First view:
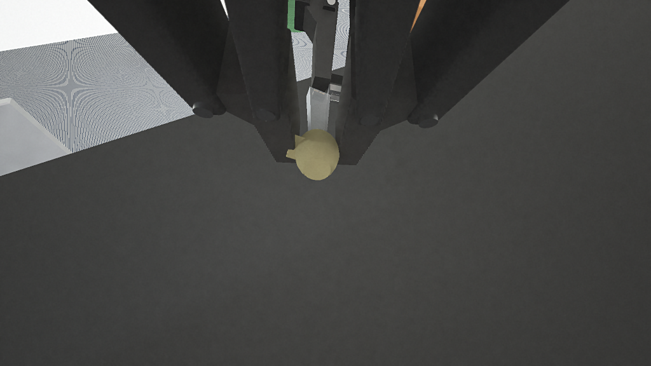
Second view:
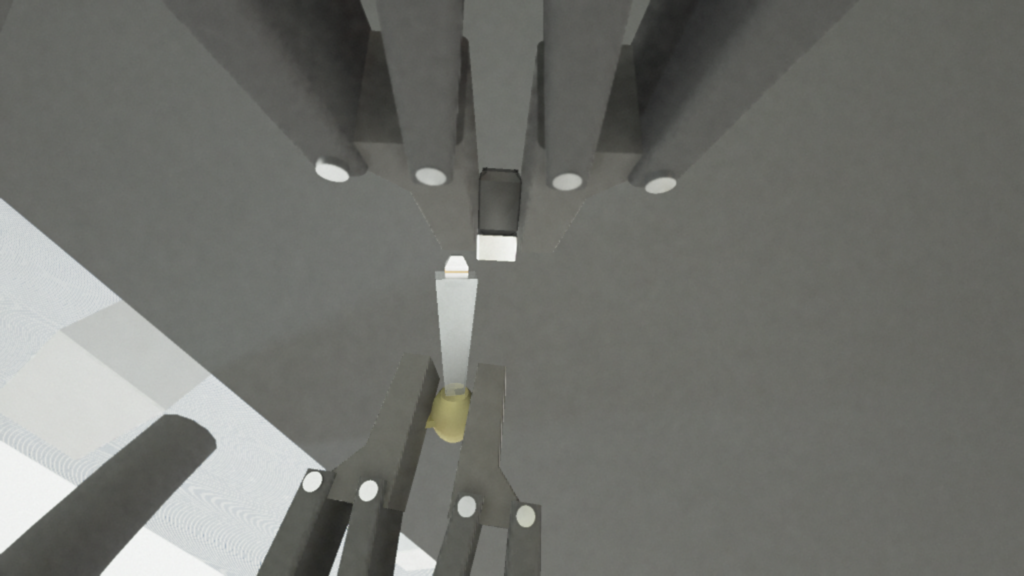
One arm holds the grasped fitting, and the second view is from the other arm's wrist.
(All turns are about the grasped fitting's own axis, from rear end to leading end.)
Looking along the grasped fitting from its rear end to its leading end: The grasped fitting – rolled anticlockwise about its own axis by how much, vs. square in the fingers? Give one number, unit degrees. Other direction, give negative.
-19
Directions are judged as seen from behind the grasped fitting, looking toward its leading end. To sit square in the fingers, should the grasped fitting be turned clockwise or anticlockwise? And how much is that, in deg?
anticlockwise, 19°
